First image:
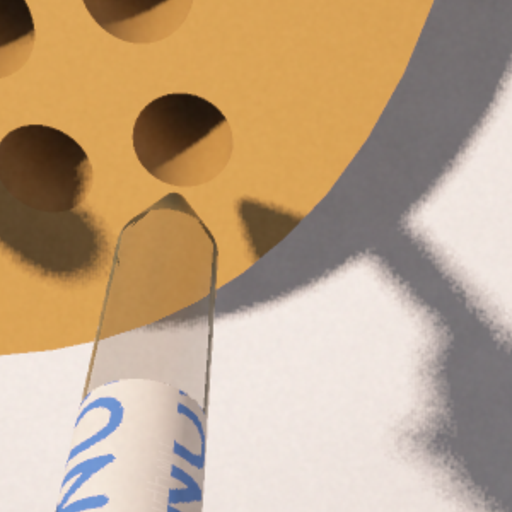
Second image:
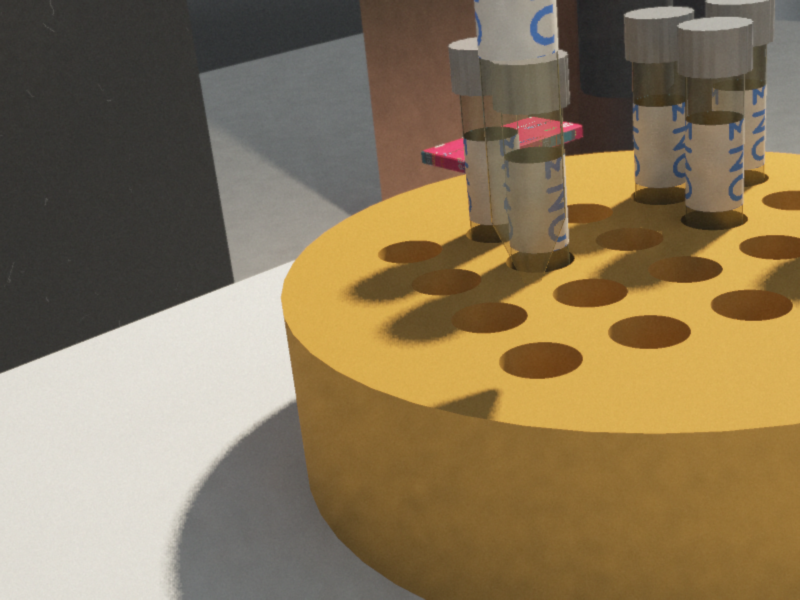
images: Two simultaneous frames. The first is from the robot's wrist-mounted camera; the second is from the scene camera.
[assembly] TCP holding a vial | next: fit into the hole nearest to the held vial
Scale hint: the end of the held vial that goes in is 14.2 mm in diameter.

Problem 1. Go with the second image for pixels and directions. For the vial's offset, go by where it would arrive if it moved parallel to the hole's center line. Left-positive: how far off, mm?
1 mm
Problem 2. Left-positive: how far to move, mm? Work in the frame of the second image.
-1 mm
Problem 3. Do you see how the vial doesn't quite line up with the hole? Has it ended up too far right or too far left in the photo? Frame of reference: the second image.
It's ended up too far left.
